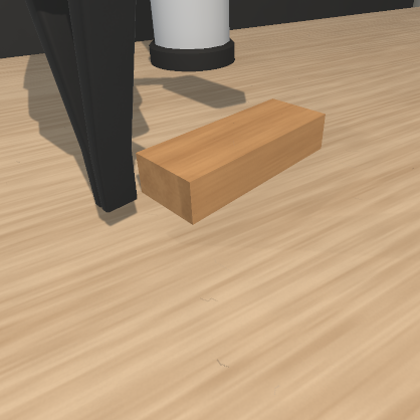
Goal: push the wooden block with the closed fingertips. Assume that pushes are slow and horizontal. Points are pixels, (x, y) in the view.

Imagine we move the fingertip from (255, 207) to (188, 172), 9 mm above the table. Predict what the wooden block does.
It slides, and turns clockwise by about 25° (seen from above).

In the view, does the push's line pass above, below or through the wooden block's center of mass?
Below it

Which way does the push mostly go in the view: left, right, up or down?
left
